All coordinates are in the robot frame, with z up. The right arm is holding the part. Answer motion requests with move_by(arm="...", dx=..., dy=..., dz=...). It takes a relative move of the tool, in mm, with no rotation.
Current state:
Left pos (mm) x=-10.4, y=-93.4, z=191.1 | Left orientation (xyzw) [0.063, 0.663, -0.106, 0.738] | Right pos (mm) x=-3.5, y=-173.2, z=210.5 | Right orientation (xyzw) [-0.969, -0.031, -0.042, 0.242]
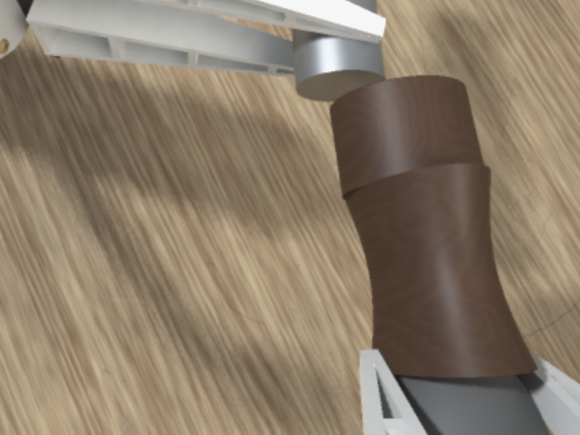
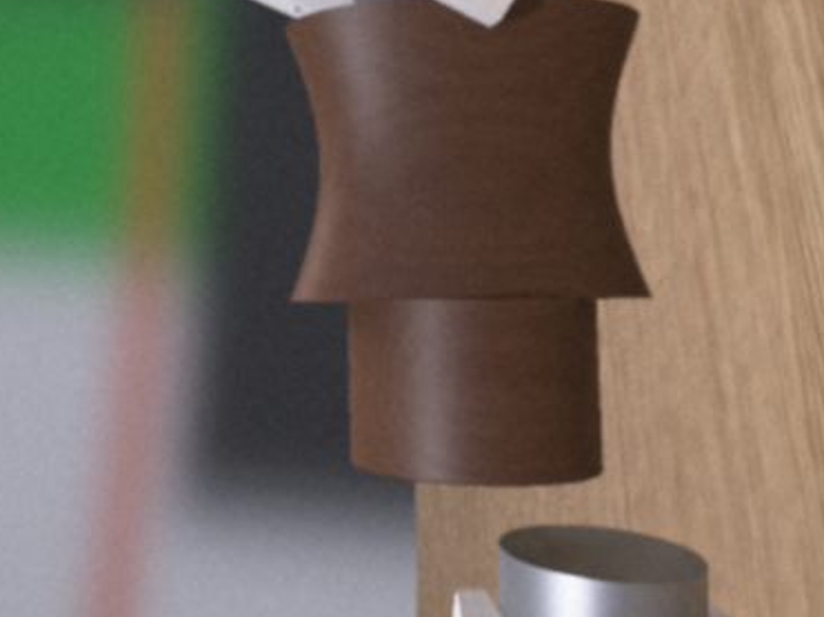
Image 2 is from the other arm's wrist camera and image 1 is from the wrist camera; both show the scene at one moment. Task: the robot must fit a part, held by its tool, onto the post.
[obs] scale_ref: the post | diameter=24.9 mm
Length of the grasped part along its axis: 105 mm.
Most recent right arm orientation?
[-0.969, -0.031, -0.042, 0.242]
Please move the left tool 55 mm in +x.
move_by(arm="left", dx=55.0, dy=0.0, dz=0.0)
